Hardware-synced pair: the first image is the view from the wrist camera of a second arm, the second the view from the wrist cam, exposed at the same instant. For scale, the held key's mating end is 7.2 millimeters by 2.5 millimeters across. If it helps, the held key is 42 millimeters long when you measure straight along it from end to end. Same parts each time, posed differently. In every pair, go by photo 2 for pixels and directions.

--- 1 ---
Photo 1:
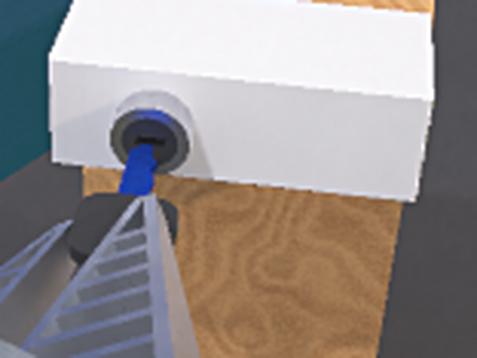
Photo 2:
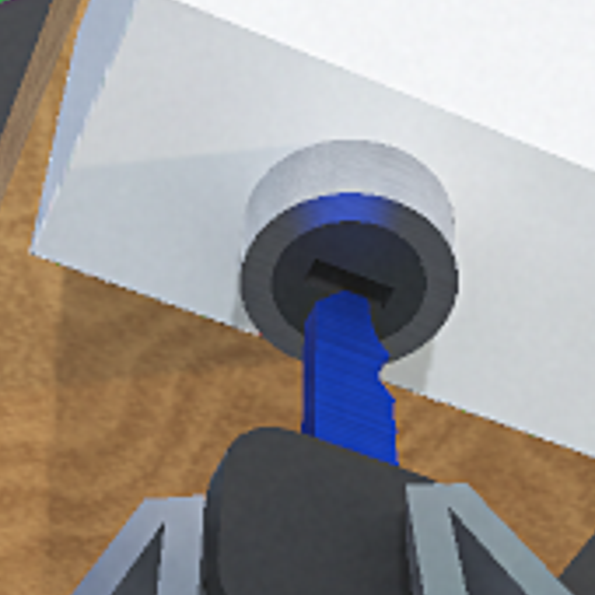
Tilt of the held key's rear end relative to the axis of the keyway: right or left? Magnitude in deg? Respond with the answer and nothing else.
0 degrees

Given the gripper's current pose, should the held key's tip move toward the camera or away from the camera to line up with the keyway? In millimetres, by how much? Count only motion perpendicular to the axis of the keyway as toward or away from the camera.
0 mm

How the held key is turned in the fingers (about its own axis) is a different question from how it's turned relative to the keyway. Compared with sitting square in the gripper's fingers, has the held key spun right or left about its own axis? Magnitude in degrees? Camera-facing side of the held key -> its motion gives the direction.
right, 27 degrees

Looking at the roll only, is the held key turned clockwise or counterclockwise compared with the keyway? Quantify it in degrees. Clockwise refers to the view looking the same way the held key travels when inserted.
0 degrees

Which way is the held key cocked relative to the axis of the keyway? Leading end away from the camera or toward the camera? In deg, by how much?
0 degrees

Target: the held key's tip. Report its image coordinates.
(349,305)

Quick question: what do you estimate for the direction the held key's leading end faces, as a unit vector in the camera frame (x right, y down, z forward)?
[0.04, -0.70, 0.72]

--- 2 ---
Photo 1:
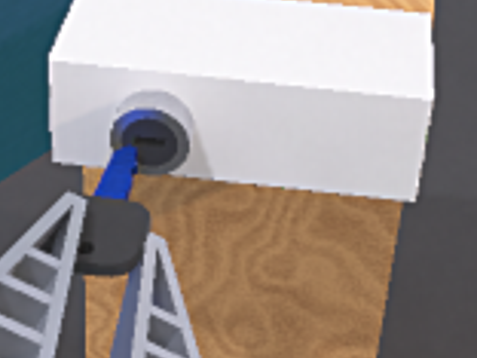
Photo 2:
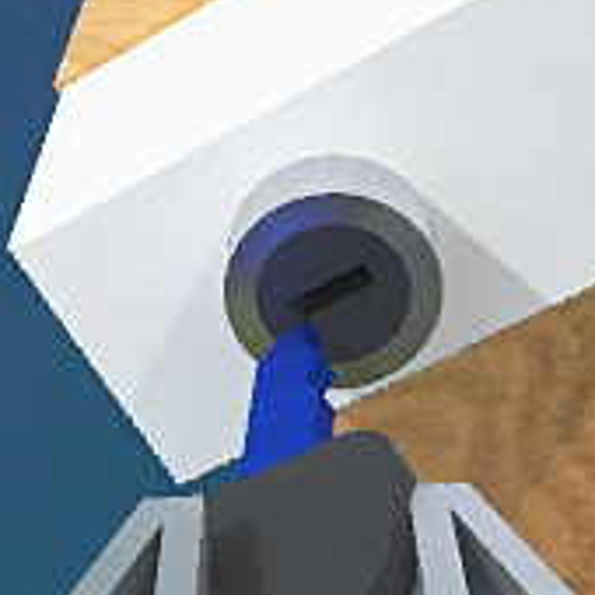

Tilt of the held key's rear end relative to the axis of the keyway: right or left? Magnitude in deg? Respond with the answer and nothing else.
left, 3 degrees

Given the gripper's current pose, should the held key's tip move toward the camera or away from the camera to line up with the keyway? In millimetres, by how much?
toward, 3 mm

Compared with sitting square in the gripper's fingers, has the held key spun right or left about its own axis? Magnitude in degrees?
left, 30 degrees

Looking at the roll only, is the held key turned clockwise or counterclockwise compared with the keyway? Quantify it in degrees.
counterclockwise, 2 degrees

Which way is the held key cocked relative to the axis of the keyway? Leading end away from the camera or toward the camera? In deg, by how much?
toward, 4 degrees

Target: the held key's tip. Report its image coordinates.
(303,337)

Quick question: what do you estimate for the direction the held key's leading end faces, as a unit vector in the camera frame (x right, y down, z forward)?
[0.09, -0.62, 0.78]

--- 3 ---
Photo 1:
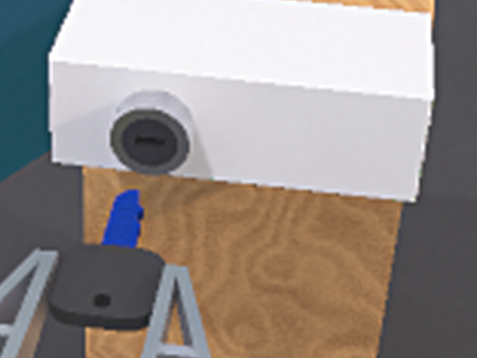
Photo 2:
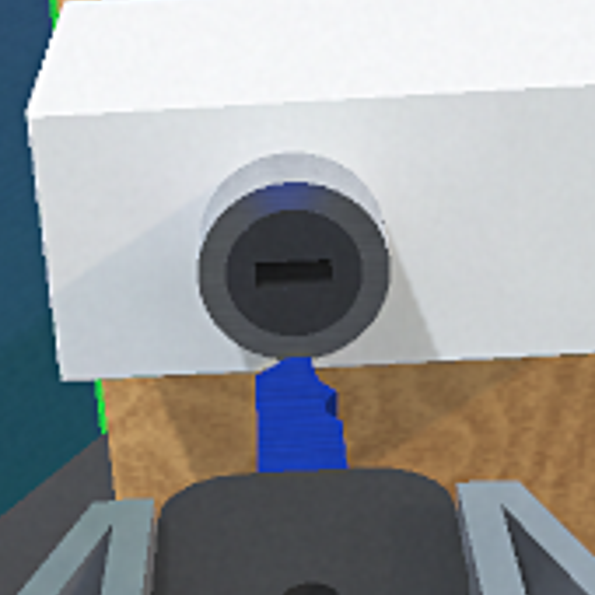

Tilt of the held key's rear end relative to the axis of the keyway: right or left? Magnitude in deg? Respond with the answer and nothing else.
0 degrees

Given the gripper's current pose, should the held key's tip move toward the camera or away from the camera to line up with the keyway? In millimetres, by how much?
0 mm

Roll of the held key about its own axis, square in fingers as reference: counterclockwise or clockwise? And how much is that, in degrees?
0 degrees

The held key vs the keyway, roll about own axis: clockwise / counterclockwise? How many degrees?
0 degrees

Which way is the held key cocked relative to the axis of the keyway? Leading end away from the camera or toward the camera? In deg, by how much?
0 degrees

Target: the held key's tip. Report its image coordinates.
(298,370)

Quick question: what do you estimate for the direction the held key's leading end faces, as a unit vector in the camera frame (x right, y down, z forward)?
[0.00, -0.52, 0.85]

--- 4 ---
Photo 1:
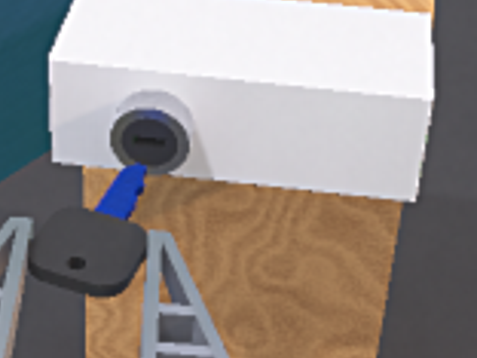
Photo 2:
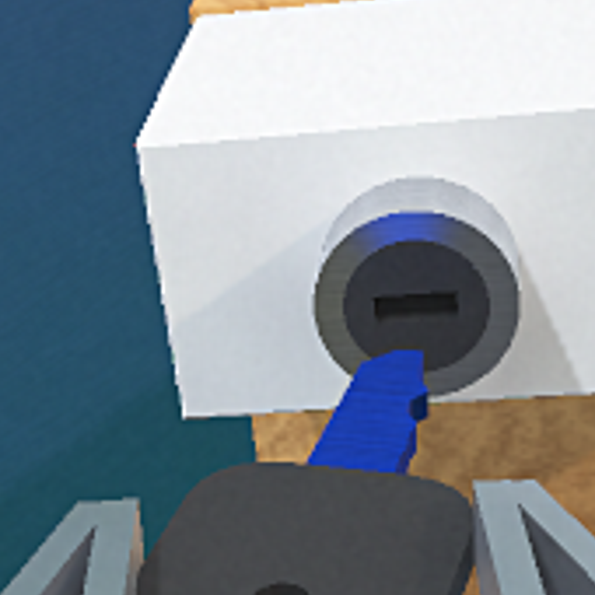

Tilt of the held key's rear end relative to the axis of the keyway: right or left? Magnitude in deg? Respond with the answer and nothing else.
left, 11 degrees

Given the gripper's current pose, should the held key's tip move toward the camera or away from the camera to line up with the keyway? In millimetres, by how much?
0 mm

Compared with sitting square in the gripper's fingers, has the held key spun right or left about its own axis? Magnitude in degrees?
left, 1 degree

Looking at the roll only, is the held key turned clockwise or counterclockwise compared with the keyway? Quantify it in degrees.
clockwise, 4 degrees

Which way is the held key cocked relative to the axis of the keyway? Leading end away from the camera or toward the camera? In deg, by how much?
toward, 2 degrees

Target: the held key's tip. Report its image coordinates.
(411,363)

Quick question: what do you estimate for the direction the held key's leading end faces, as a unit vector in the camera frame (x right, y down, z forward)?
[0.31, -0.53, 0.79]
